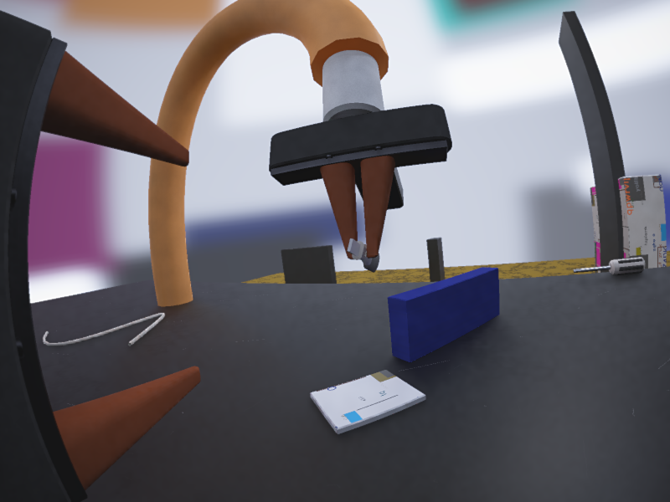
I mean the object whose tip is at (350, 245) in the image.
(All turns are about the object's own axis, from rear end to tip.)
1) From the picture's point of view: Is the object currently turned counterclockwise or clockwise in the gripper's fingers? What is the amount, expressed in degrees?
16.8 degrees clockwise
